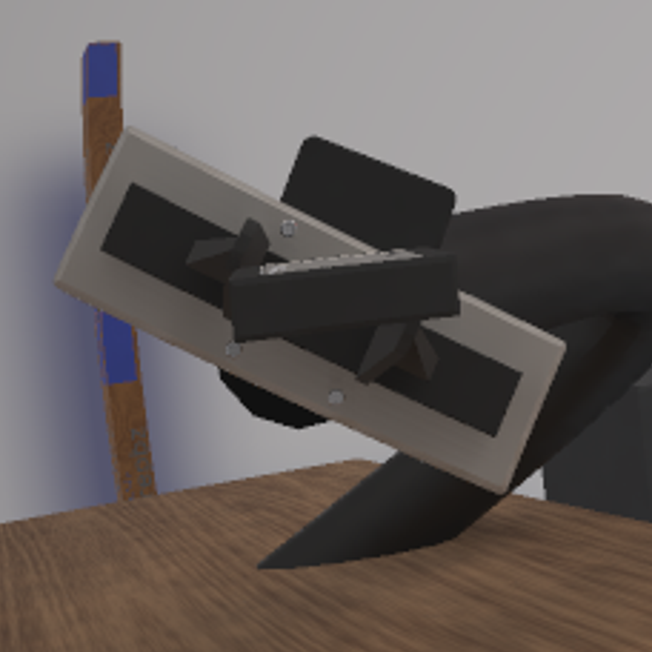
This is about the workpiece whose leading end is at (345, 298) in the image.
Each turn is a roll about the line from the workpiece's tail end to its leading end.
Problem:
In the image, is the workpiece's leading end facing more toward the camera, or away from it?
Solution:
toward
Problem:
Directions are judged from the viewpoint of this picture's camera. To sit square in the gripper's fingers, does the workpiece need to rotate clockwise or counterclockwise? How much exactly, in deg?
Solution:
clockwise, 31.0°
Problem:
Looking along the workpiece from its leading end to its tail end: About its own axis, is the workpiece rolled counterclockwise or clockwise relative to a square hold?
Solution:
counterclockwise
